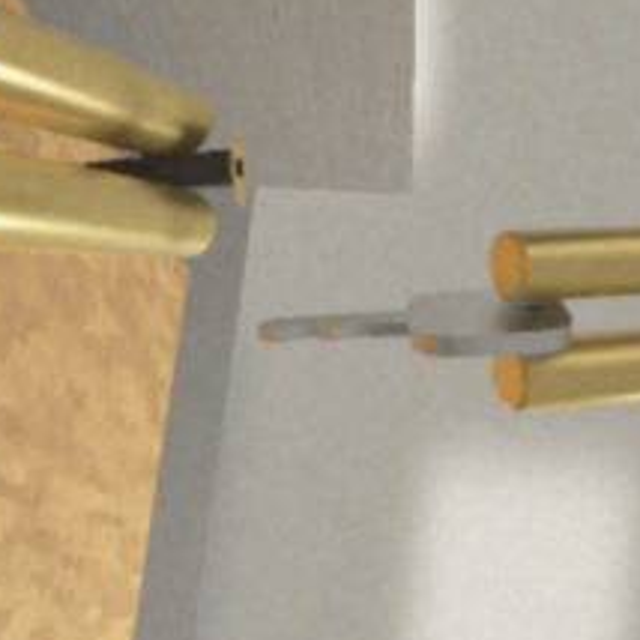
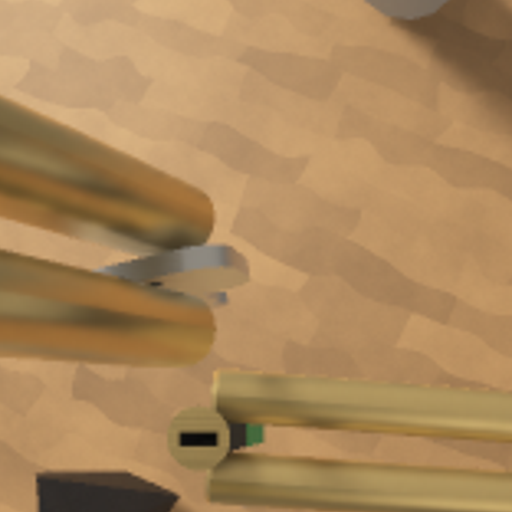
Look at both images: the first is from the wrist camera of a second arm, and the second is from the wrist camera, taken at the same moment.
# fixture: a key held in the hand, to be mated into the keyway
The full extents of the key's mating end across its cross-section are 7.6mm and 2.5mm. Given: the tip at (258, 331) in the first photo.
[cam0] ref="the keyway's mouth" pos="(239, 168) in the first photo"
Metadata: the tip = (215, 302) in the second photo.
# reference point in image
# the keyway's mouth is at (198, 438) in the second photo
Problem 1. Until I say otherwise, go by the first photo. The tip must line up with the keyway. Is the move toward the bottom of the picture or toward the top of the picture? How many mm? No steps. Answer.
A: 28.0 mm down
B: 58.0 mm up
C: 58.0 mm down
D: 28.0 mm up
D

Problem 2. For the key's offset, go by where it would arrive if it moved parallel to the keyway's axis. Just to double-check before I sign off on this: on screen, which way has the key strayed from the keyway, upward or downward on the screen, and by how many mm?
Downward, 28.0 mm

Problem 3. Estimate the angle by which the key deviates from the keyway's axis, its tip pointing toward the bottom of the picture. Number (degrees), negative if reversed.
+1

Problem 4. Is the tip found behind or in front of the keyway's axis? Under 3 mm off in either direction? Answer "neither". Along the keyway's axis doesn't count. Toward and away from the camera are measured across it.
in front

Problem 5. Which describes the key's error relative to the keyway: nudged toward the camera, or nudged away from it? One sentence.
It's nudged toward the camera.

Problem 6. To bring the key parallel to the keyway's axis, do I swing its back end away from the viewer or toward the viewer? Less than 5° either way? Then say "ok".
ok

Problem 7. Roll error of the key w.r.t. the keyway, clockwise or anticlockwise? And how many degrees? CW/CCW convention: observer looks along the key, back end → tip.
anticlockwise, 10°

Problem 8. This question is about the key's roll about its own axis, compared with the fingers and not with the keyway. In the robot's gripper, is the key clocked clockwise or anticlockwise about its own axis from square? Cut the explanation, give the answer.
anticlockwise
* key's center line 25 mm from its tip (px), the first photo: (407, 323)
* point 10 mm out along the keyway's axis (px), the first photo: (296, 164)
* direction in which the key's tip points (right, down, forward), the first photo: [-0.98, 0.05, 0.21]
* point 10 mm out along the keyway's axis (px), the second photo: (186, 440)
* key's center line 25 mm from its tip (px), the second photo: (184, 289)
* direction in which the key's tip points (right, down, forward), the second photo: [0.21, -0.04, 0.98]
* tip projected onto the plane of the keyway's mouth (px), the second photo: (218, 303)
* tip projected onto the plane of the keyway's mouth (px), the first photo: (244, 331)
